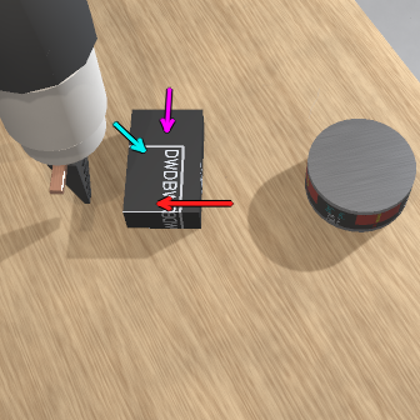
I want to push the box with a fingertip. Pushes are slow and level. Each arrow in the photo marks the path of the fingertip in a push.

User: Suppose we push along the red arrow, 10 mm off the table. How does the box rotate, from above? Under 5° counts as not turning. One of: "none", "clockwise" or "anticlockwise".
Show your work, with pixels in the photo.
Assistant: The push goes from [230, 203] to [159, 203].
In the photo, it goes mostly left.
The center of mass is at [165, 167].
The push's line passes below the center of mass.
Pushing left, below the center of mass, turns it clockwise.
Answer: clockwise
